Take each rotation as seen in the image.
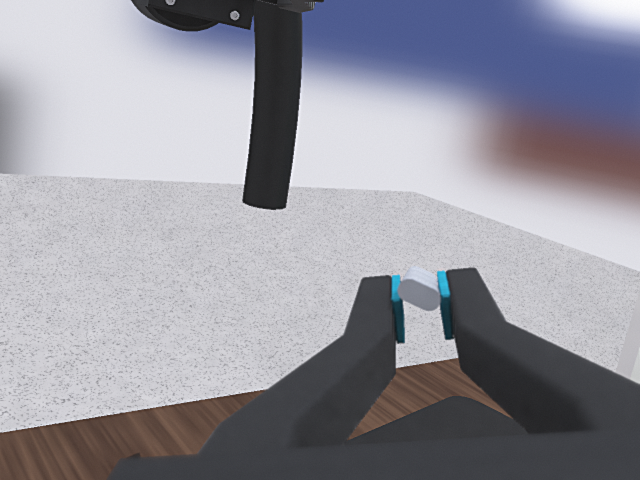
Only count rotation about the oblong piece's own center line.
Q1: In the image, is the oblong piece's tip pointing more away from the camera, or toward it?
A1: Away

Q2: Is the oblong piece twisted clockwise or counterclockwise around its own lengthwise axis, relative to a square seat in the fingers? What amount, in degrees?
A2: 30° clockwise

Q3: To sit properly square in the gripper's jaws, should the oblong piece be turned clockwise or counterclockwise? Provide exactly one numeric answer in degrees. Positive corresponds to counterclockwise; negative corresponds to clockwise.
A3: 30
